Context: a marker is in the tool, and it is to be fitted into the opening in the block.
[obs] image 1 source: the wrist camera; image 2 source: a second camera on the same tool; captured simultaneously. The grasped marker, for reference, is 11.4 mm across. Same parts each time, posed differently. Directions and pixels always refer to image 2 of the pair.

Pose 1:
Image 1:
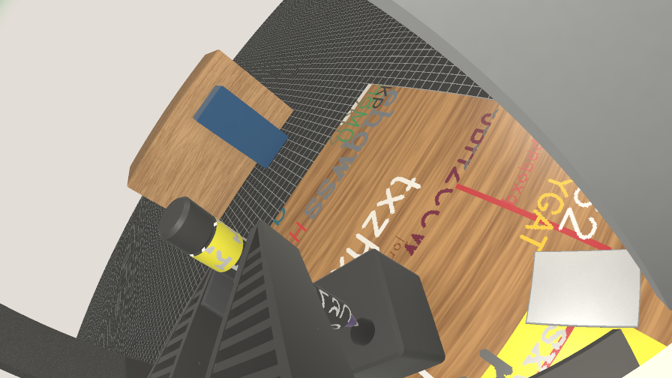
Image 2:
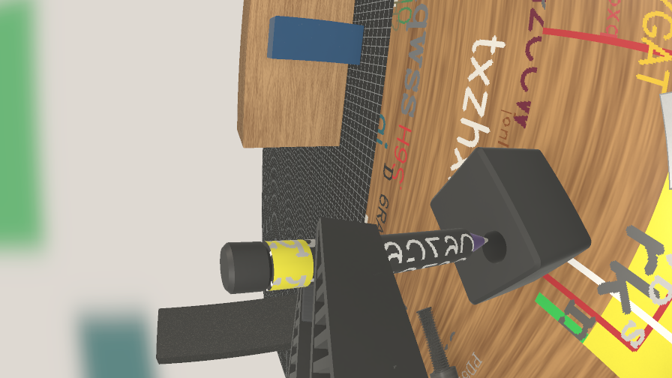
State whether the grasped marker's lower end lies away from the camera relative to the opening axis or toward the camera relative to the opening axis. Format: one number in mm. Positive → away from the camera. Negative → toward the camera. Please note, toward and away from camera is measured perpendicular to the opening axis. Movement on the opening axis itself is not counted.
2.6

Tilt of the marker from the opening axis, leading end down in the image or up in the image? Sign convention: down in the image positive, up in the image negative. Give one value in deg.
2

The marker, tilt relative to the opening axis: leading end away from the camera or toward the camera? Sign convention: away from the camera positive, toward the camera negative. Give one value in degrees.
11

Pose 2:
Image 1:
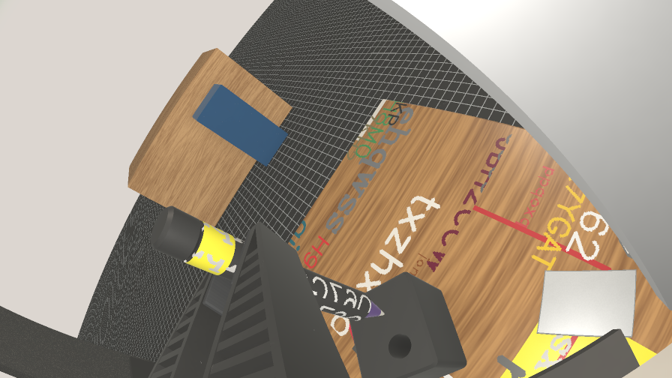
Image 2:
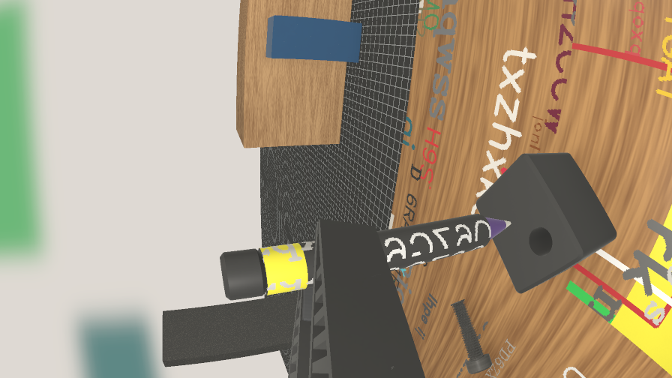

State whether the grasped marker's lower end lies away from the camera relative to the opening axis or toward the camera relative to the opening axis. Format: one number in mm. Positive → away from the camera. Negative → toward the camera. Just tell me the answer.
-8.5

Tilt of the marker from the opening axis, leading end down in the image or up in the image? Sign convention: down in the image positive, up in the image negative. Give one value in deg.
0

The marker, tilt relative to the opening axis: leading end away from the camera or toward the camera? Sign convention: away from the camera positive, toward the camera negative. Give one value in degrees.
0

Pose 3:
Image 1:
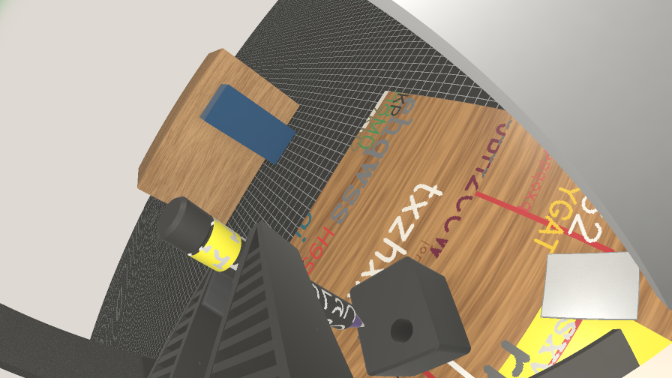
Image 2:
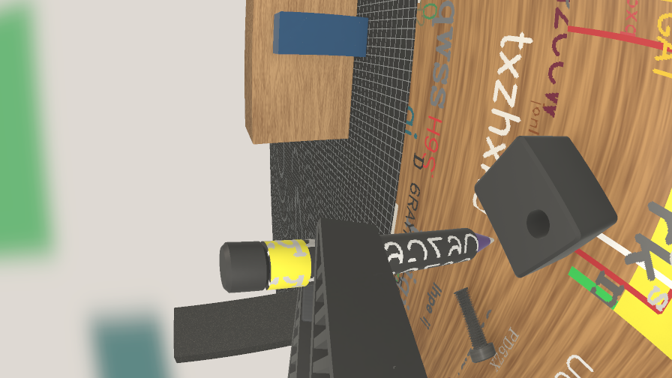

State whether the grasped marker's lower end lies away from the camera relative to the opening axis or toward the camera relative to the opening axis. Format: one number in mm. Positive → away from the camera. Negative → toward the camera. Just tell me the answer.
2.0

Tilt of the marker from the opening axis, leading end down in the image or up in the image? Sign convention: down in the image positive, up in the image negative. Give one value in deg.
4

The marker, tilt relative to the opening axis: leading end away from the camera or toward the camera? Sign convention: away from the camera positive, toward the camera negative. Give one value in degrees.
10
